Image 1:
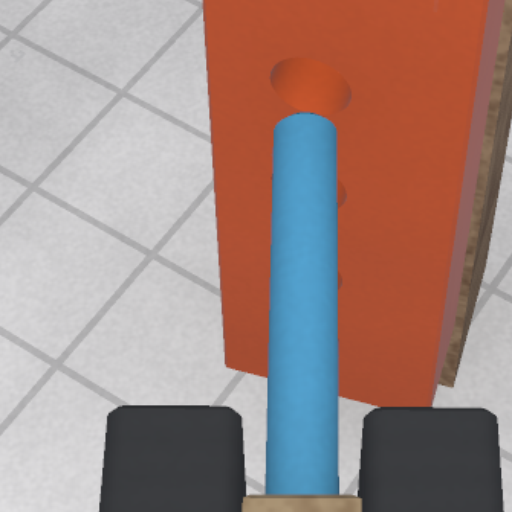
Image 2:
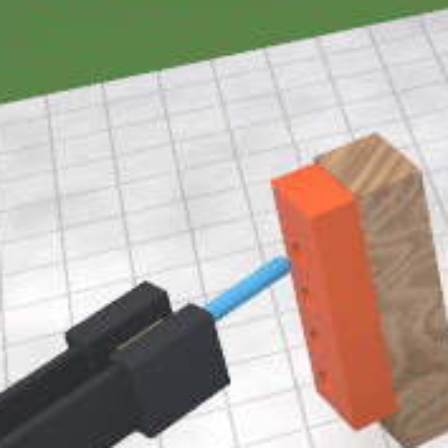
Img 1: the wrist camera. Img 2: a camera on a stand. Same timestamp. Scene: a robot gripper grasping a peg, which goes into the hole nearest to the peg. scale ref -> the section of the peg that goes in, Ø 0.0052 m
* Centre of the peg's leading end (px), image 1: (305, 125)
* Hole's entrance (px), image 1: (310, 86)
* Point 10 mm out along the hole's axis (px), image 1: (276, 177)
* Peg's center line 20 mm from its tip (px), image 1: (303, 334)
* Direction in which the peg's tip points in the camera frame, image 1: [0.00, -0.81, 0.59]
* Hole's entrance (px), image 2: (298, 255)
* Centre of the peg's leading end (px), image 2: (285, 263)
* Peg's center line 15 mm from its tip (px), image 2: (240, 293)
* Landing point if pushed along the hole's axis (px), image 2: (299, 256)
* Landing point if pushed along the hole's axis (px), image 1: (318, 90)
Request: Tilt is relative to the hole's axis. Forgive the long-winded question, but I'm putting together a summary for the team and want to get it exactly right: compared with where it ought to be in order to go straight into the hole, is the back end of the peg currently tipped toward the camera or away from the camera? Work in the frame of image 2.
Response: Toward
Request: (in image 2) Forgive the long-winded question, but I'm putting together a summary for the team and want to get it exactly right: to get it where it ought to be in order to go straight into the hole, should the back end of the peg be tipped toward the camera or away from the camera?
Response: Away
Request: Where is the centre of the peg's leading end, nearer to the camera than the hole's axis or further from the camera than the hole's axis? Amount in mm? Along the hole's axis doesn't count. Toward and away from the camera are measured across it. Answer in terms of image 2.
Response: 0.5 mm nearer
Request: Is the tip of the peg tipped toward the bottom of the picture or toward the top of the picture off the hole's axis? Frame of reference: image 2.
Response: Up
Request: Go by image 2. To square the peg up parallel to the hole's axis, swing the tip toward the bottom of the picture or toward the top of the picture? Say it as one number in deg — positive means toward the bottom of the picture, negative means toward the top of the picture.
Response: 10
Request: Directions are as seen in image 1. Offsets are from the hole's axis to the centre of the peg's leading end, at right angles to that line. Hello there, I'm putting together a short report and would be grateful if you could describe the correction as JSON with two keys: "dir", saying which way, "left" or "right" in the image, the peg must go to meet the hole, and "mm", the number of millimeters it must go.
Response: {"dir": "left", "mm": 0.7}
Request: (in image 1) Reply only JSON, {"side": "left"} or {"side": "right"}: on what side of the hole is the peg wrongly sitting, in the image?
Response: {"side": "right"}
